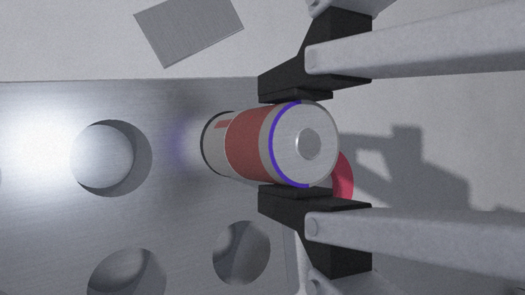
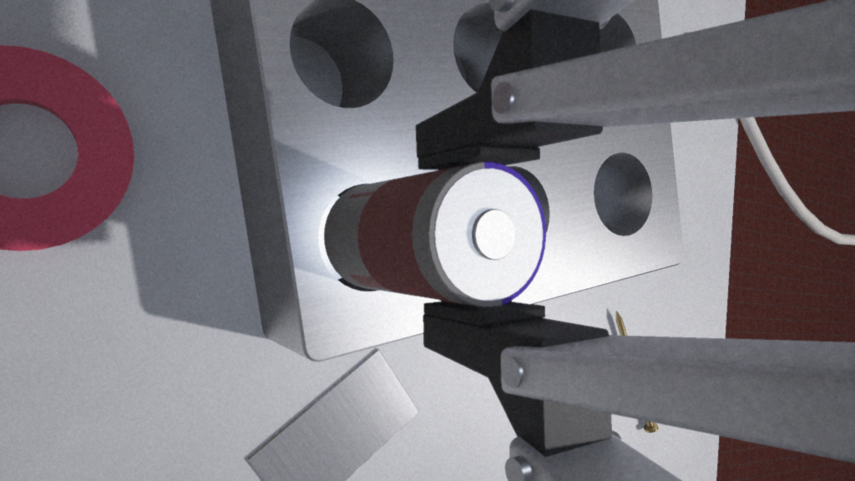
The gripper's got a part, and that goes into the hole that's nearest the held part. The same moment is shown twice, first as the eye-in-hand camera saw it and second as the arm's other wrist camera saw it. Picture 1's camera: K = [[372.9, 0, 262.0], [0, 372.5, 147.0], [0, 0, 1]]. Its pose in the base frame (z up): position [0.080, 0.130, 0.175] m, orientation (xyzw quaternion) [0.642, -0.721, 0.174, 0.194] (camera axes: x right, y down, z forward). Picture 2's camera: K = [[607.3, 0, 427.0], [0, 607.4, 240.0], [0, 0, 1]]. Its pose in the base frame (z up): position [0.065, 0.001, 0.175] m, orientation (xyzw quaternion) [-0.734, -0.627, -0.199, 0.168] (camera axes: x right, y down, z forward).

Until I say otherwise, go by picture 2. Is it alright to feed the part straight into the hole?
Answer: Yes. It's lined up and straight, so guide it straight in.
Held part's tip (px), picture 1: (232, 144)
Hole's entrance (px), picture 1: (231, 143)
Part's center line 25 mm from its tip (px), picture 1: (263, 144)
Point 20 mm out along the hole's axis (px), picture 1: (255, 143)
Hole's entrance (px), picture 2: (370, 237)
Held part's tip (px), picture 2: (372, 236)
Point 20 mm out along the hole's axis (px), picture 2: (408, 237)
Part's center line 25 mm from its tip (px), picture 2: (422, 235)
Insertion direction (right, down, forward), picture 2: [-0.50, 0.00, 0.86]
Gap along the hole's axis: 1 mm
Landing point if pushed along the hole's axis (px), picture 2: (370, 236)
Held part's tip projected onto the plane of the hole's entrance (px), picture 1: (231, 144)
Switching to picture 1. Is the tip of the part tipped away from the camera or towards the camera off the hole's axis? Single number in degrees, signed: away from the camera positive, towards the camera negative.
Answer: 0
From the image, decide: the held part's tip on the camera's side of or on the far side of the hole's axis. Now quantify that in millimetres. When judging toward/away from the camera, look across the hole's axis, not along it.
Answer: 0 mm
